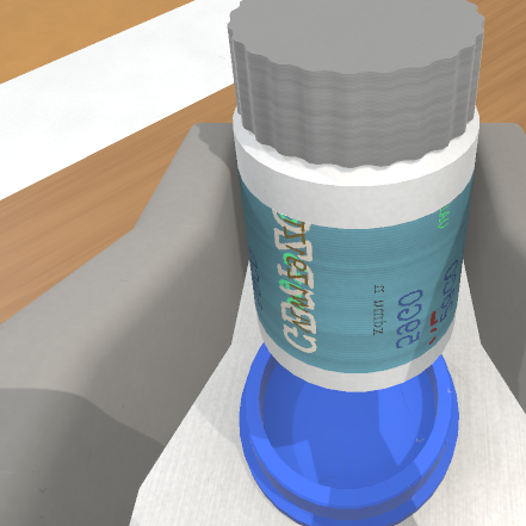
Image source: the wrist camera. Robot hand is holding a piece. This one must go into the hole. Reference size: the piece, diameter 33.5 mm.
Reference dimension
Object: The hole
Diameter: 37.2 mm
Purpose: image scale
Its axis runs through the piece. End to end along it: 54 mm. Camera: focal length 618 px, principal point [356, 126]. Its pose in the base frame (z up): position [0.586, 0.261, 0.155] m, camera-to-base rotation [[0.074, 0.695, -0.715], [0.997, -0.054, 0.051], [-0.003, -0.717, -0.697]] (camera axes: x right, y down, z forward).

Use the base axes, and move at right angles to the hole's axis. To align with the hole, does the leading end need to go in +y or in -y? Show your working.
Move right ≈ -1.7 mm, along [0.05, 1.00, 0.00]
Move away from the camera ≈ 0.1 mm, along [-1.00, 0.05, 0.00]
y: -1.7 × 1.0 + 0.1 × 0.05 = -1.7 mm
Final answer: -y

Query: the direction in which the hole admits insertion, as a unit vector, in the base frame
[0.00, 0.00, -1.00]

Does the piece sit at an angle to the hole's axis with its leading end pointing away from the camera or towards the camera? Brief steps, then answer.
Leading end at [356, 311]
50 mm back along its center line: [356, 46]
If it were straight, that would be at [354, 91]
The difference has a component of 52.6 px away from the camera
At about 5.15 px/mm, that's 52.6 / 5.15 = 10.2 mm
Its tail end leans asin(10.2 / 50) = 12° that way, so its leading end points towards the camera
Final answer: Towards

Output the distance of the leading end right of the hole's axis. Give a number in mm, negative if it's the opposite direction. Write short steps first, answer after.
Leading end at [356, 311], hole at [348, 389]
Gap along the axis ≈ 31.9 mm
Pushed straight in, it lands at [356, 389]
Its miss has a component of 8.0 px right
Scale that way ≈ 4.81 px/mm
Offset = 8.0 / 4.81 = 1.7 mm
Final answer: +1.7

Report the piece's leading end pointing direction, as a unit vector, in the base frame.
[0.20, -0.02, -0.98]

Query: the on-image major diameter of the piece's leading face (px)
172

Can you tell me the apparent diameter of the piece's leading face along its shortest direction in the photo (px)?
136

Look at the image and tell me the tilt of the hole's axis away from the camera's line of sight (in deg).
23

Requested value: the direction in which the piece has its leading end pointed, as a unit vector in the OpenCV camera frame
[0.00, 0.84, 0.54]
